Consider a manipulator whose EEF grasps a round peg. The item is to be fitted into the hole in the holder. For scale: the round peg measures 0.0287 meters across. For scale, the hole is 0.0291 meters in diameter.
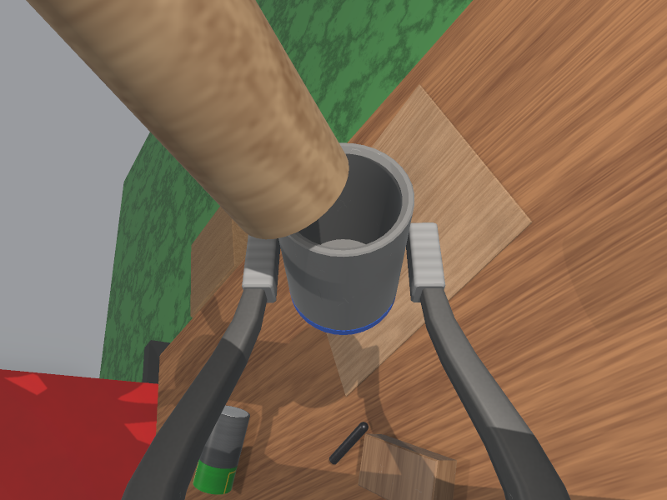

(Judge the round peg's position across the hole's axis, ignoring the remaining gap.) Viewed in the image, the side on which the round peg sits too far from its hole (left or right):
Left
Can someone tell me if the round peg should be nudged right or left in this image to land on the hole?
It should be nudged right.
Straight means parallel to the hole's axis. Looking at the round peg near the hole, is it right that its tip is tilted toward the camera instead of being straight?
Yes
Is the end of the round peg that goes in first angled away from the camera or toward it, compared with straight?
toward
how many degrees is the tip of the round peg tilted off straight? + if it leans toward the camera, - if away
+9°
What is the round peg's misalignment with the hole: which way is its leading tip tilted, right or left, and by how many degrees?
Right, 24 degrees
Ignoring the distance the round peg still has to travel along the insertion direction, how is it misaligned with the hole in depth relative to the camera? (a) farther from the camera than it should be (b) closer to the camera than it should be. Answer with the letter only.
b
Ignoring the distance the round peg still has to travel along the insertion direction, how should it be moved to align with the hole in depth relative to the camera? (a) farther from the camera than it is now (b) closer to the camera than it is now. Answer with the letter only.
a
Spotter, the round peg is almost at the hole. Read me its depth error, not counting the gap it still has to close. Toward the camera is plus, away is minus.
+3 mm
